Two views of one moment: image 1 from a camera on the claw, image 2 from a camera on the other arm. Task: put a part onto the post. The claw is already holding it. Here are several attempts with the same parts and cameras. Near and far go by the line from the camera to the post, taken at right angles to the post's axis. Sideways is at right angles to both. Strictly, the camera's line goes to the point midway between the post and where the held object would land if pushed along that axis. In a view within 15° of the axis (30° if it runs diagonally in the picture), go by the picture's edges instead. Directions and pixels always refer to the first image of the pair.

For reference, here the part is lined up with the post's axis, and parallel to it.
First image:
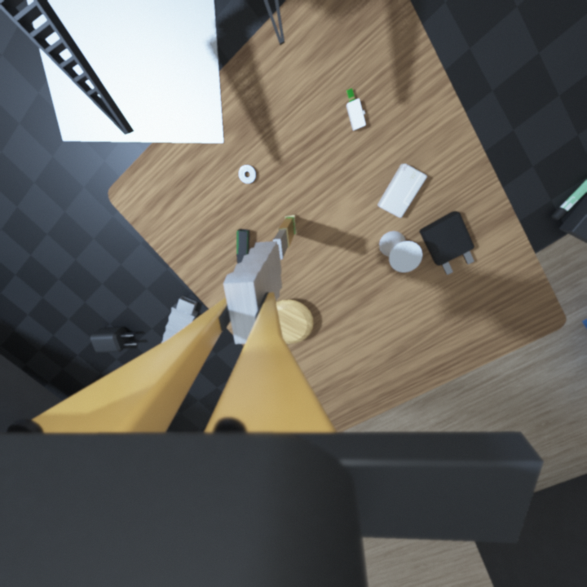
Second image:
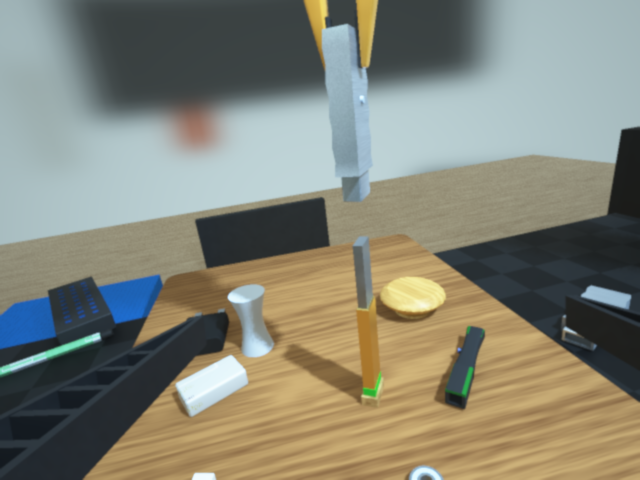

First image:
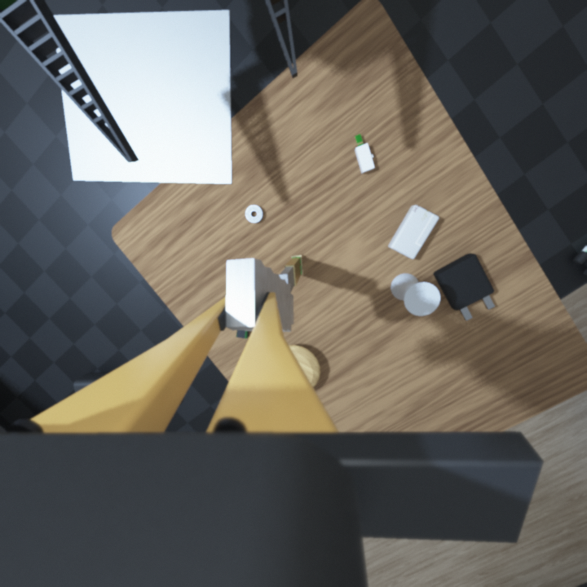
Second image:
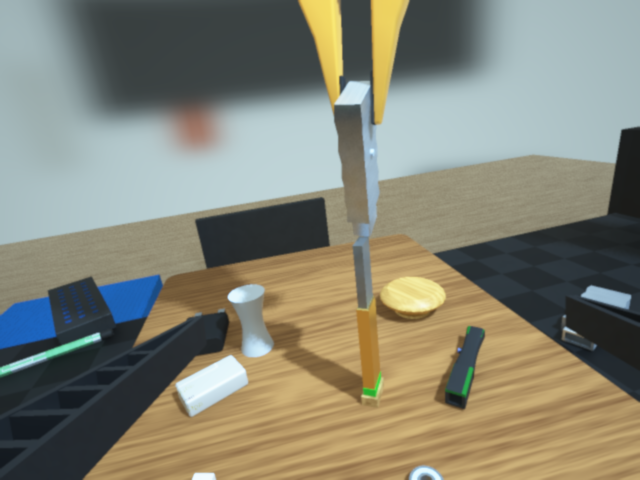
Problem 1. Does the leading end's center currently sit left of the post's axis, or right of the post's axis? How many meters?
Right, 0.0085 m
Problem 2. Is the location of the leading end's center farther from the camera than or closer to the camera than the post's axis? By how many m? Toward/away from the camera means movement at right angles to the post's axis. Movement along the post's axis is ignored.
Farther, 0.0125 m
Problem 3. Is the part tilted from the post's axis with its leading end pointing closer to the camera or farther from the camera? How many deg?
Farther, 16°
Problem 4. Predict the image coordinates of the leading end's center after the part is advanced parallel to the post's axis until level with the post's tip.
(287, 308)
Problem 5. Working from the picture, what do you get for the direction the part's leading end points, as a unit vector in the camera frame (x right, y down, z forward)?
[0.21, 0.14, 0.97]

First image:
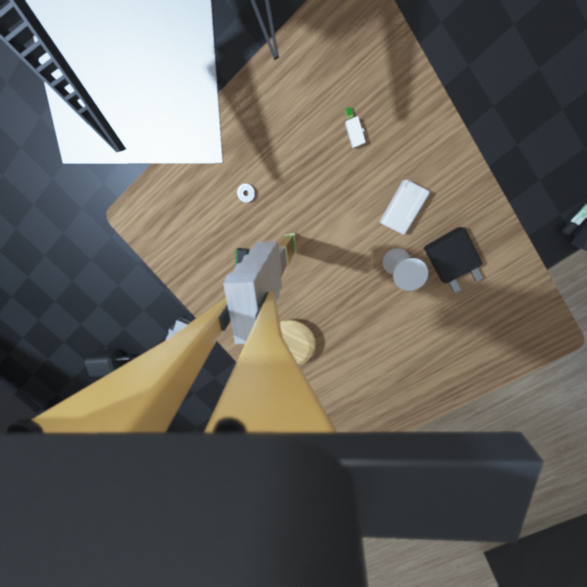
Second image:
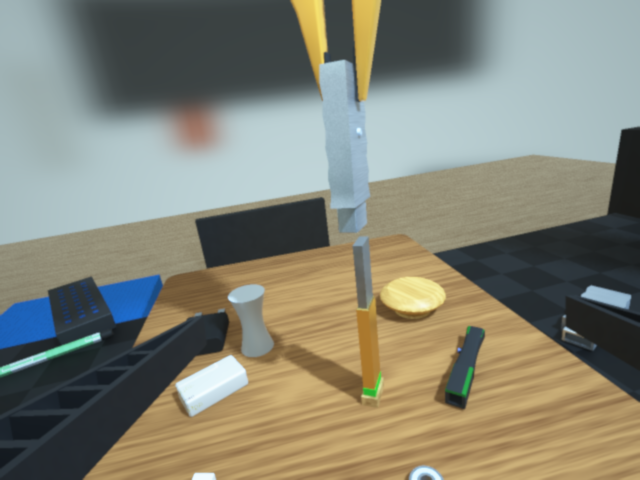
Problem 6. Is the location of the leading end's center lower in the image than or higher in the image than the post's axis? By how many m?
Higher, 0.0085 m
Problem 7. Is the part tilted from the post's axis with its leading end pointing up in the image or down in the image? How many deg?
Up, 4°
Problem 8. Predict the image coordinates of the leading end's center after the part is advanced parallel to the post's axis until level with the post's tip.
(275, 255)
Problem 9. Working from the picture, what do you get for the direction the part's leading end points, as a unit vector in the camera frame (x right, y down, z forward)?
[0.08, -0.39, 0.92]

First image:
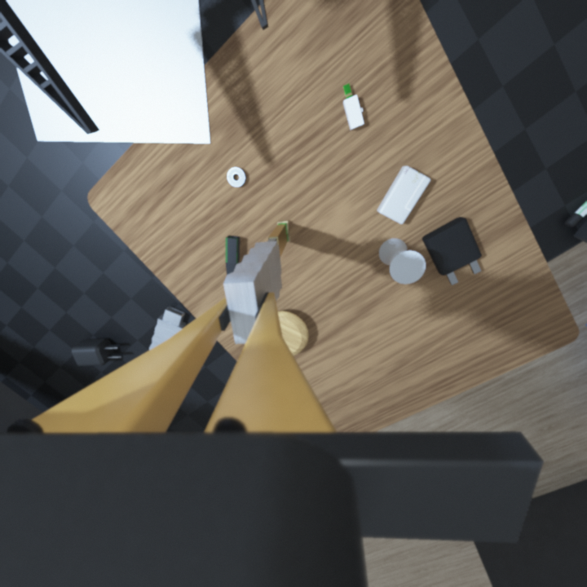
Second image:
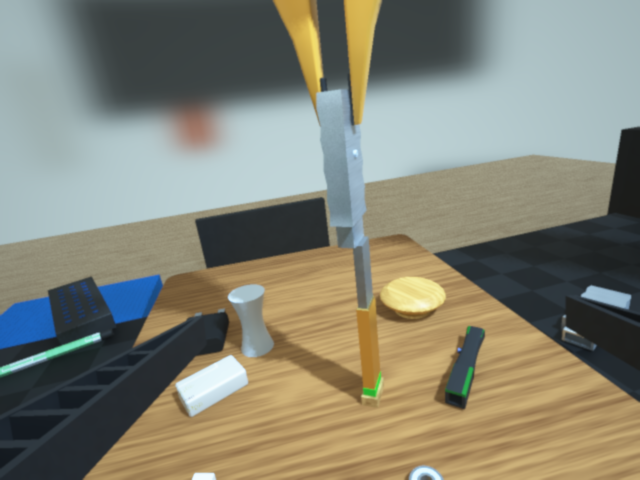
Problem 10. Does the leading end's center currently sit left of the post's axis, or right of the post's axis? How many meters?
Right, 0.0030 m
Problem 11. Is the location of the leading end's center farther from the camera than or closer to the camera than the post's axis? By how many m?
Closer, 0.0043 m
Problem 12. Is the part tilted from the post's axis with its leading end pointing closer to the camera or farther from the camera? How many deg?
0°
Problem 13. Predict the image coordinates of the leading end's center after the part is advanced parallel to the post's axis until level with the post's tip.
(272, 259)
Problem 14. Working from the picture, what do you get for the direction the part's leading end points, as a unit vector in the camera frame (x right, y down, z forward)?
[0.08, -0.39, 0.92]

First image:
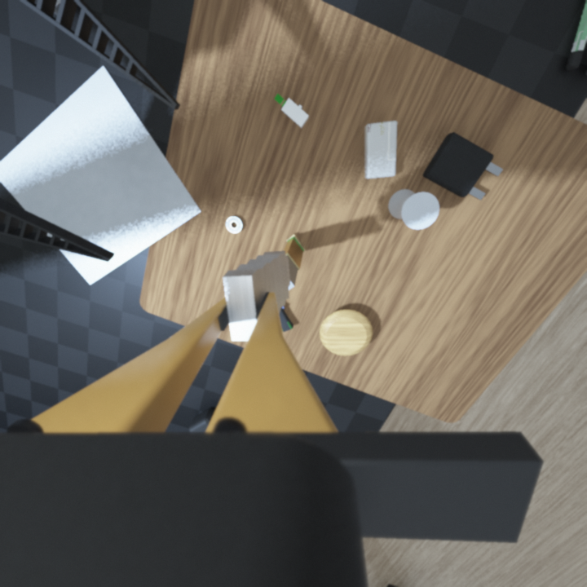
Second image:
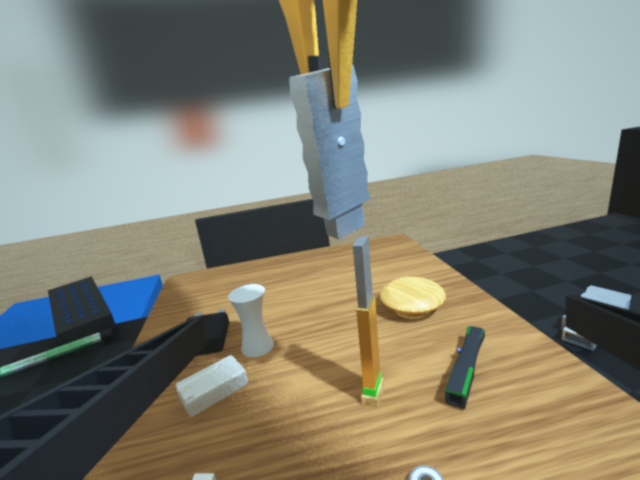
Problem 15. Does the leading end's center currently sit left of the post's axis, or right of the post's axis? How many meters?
Left, 0.0039 m
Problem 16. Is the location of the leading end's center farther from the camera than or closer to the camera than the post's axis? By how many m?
Closer, 0.0089 m
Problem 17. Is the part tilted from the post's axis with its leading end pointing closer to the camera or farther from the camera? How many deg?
Farther, 5°
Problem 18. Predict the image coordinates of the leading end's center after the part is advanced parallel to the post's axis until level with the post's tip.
(283, 266)
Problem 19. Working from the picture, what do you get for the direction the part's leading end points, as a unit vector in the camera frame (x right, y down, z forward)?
[0.17, -0.27, 0.95]

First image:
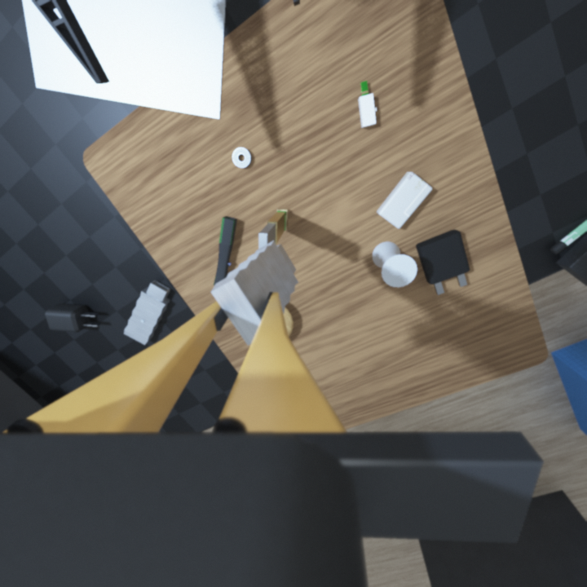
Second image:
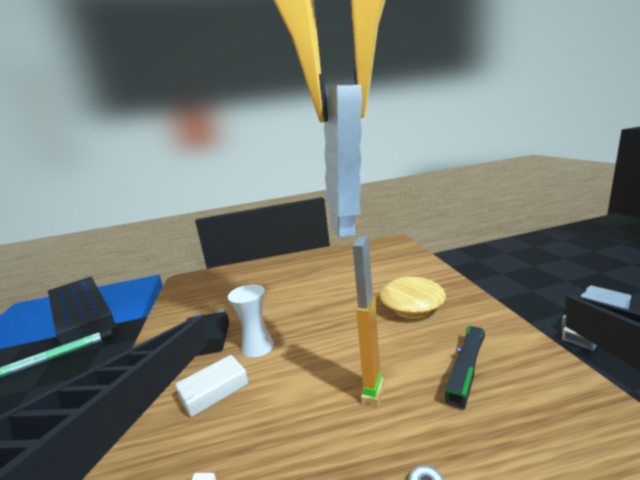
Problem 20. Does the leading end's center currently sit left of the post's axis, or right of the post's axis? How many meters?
Right, 0.0155 m
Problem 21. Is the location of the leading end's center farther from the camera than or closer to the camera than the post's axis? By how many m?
Farther, 0.0013 m
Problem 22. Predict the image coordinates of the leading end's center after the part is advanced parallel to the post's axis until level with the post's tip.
(283, 259)
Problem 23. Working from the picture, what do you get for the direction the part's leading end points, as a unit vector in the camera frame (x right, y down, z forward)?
[0.17, -0.37, 0.91]
